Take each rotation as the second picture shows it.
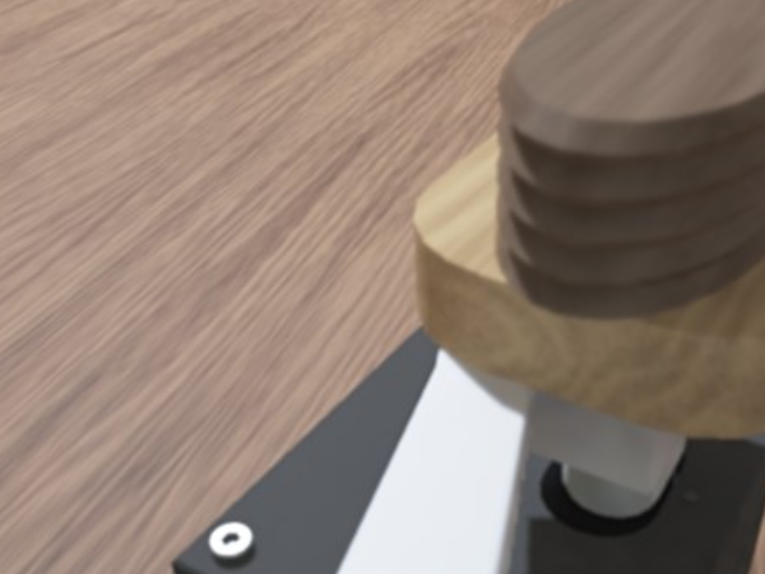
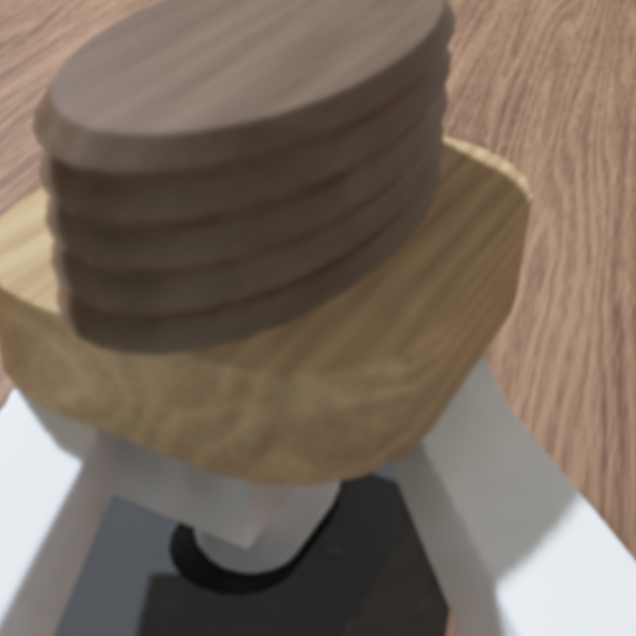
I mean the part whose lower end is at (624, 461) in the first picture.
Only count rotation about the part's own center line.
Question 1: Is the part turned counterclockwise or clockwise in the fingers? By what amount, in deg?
29.8° clockwise
